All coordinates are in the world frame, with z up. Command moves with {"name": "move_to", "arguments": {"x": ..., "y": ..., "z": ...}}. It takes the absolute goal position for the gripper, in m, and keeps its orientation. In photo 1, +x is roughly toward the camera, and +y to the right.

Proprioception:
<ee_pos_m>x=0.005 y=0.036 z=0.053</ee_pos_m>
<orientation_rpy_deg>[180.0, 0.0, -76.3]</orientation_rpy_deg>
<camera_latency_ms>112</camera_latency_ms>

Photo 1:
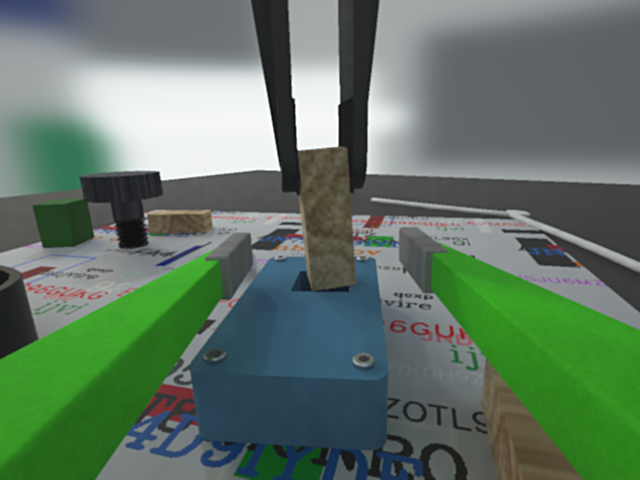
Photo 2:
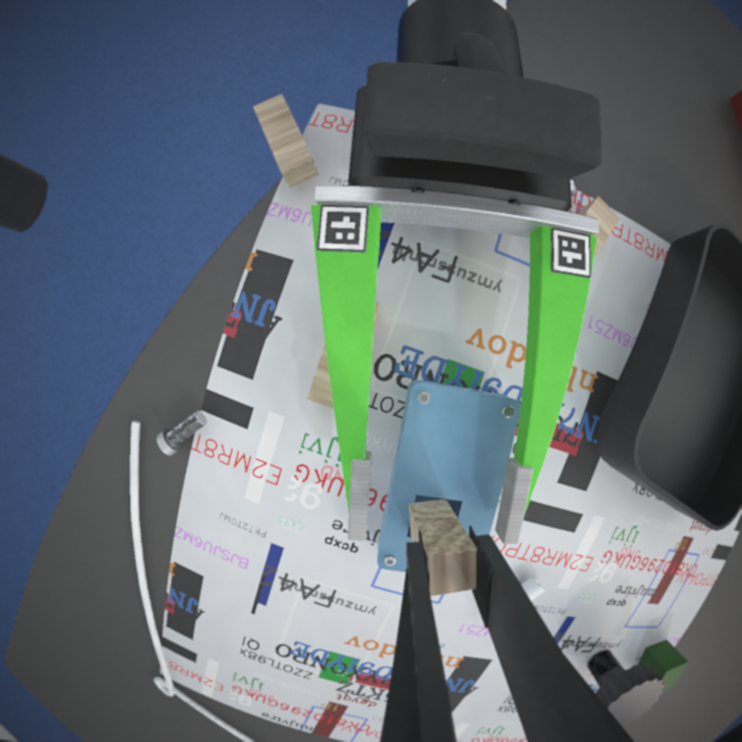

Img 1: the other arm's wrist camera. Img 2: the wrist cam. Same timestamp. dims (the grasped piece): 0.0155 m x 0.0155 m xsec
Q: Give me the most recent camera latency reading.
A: 112 ms
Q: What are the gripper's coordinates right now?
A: x=0.005 y=0.036 z=0.053
